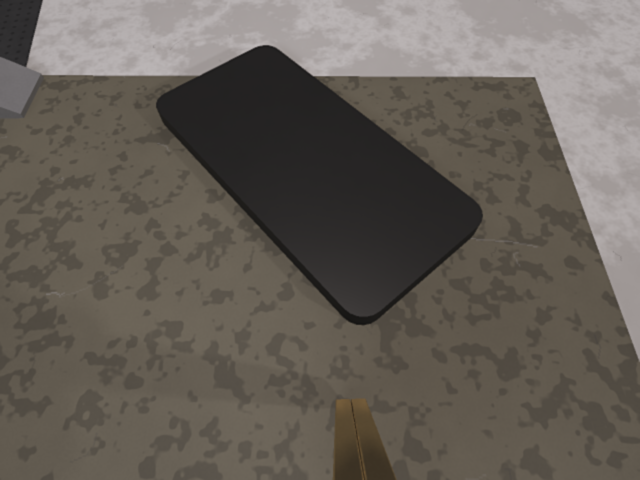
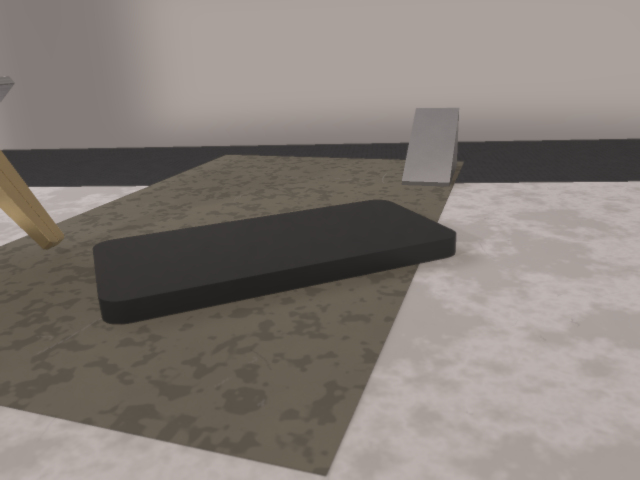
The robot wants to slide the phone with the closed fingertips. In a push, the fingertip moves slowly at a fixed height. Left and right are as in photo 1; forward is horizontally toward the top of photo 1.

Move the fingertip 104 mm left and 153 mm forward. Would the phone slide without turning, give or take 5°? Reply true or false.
true
